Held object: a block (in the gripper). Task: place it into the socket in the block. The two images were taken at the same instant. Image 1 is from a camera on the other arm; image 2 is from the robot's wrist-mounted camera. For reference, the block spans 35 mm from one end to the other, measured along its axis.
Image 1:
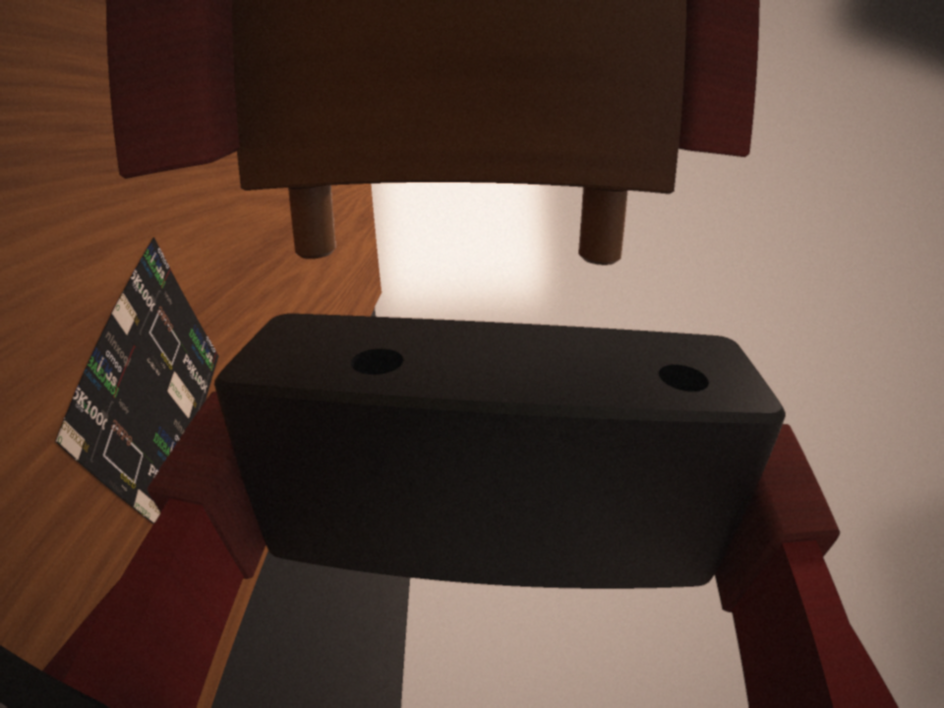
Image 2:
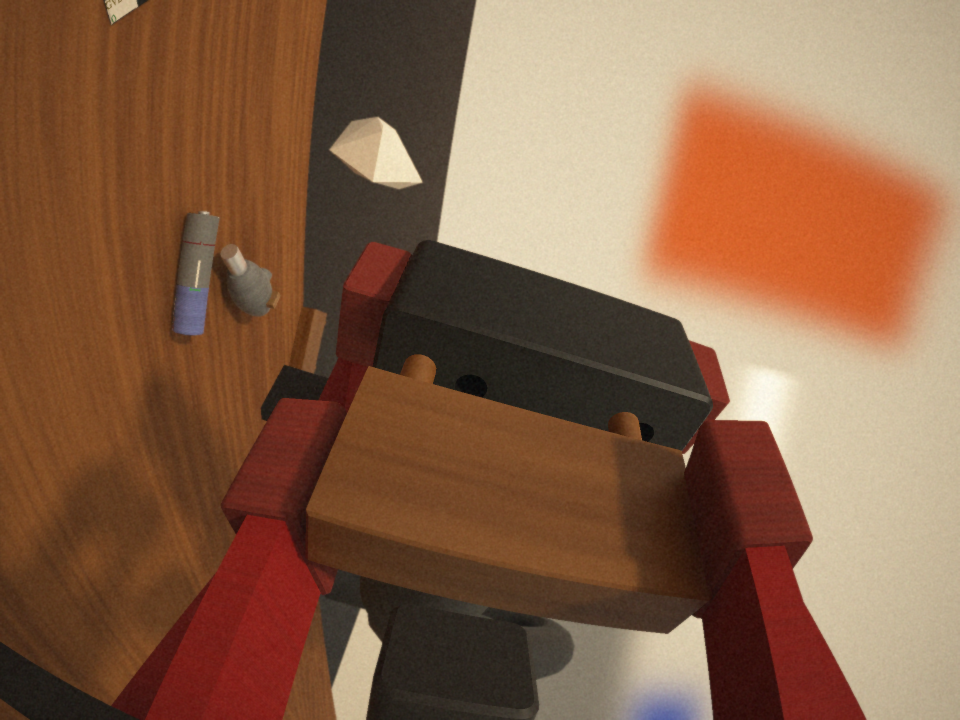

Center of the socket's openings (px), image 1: [532, 369]
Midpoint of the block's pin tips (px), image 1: [453, 254]
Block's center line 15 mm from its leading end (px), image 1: [452, 124]
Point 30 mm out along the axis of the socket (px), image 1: [550, 72]
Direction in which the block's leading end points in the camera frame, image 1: [0.00, 0.88, 0.48]
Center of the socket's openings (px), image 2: [558, 412]
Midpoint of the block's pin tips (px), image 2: [525, 394]
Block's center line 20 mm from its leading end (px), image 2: [518, 492]
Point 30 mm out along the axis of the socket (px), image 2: [561, 548]
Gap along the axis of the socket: 9 mm
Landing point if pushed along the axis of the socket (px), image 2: [526, 359]
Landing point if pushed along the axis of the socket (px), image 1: [453, 327]

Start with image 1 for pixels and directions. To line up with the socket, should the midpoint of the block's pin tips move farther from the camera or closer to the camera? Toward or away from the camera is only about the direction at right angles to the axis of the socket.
Closer

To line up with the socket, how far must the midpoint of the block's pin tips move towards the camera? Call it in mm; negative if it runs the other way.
10

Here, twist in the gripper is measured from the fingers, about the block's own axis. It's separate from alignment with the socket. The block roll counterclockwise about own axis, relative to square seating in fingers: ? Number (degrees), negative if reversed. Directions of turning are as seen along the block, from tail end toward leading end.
-16

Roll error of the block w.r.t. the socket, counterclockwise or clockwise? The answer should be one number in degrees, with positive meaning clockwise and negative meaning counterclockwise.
-1

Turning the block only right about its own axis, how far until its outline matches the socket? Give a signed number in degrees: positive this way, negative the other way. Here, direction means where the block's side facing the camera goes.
-1

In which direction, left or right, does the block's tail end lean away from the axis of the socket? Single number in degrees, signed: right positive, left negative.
-1

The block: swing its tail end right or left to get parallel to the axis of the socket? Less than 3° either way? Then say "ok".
ok

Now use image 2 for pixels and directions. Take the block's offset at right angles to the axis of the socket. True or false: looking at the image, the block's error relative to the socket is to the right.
False

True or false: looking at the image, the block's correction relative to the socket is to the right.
True
